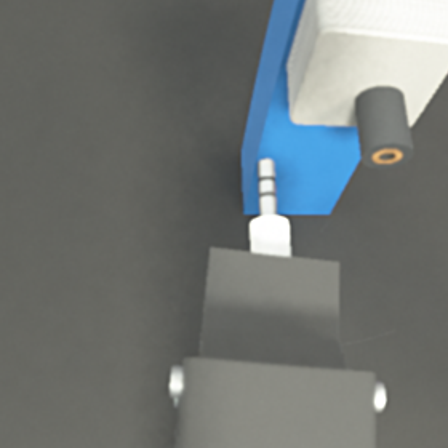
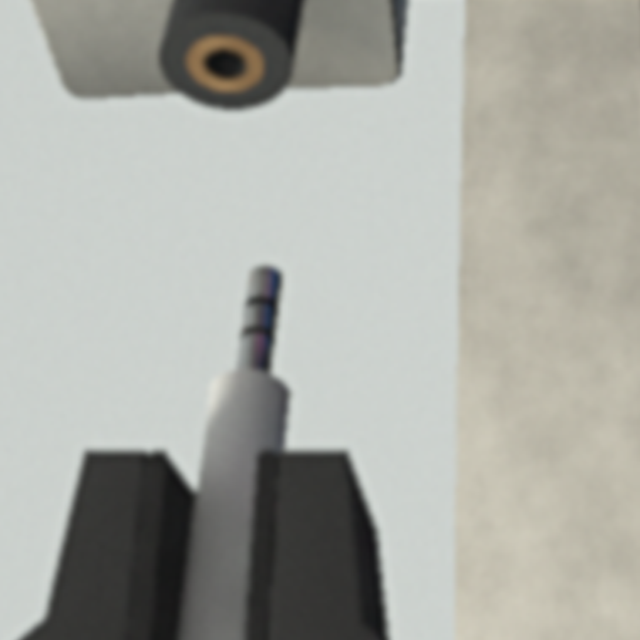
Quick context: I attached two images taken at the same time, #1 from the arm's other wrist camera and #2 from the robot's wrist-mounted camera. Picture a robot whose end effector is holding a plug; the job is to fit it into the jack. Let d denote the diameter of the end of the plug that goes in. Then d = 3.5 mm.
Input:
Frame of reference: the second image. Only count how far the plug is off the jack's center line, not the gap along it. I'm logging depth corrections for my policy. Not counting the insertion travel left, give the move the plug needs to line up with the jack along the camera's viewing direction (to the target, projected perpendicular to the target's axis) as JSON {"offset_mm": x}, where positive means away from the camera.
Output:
{"offset_mm": -26.0}

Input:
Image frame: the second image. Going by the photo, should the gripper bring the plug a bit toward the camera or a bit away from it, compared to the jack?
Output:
A bit toward the camera, 26.0 mm.

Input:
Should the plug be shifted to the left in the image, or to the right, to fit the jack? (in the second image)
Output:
It should be shifted to the left.

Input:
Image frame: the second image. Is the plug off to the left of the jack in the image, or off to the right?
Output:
It's off to the right.

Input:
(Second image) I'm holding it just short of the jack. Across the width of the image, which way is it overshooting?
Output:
To the right.
